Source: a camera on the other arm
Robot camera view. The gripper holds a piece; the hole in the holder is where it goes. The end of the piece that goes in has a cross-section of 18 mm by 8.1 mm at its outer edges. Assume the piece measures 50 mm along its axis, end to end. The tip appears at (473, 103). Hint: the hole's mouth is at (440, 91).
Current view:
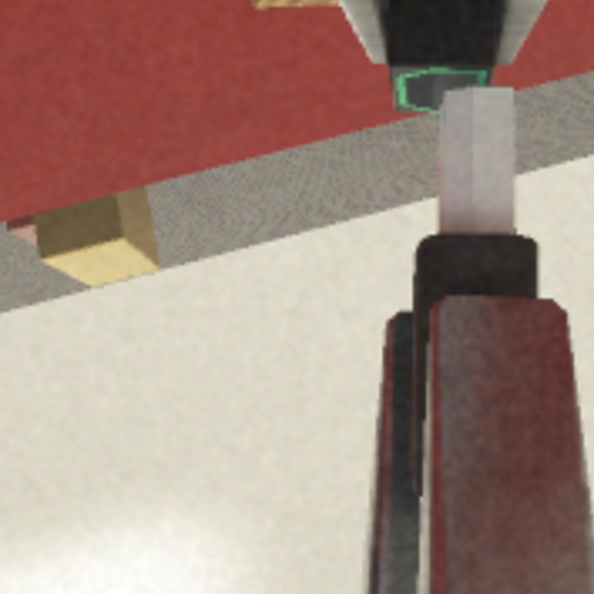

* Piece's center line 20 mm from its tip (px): (473, 262)
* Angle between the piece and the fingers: 0°
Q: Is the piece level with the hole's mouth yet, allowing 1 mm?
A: Yes
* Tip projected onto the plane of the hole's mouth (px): (473, 101)
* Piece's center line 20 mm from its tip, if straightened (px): (473, 262)
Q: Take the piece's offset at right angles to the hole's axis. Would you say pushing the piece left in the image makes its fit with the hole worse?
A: No
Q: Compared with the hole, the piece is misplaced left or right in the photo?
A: Right
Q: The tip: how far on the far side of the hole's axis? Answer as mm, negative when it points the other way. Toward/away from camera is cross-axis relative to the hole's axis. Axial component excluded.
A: 4.8
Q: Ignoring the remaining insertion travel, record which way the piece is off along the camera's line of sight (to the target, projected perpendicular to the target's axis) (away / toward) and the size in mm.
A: Away, 4.8 mm
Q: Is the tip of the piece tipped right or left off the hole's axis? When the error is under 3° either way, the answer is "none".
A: none
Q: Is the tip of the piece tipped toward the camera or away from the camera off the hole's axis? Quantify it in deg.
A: 0°
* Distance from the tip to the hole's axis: 6.3 mm
